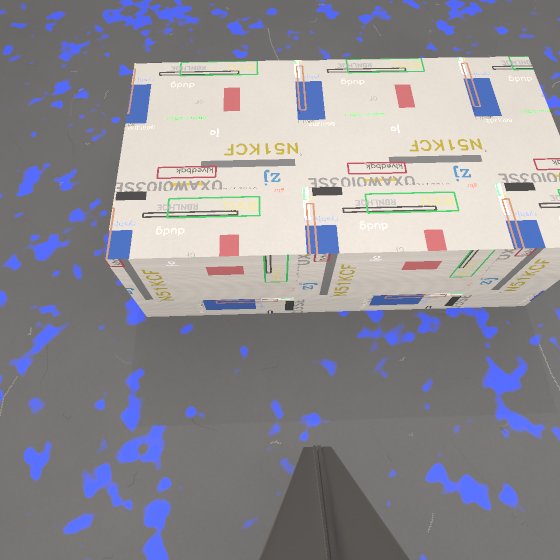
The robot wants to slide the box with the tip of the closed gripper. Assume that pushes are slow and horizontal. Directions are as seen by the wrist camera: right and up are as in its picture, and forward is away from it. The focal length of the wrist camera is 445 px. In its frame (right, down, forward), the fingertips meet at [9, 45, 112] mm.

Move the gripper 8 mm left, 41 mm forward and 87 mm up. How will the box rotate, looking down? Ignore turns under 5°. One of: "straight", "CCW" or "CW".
CW

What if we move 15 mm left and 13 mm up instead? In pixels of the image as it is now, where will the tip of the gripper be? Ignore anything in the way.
[256, 406]
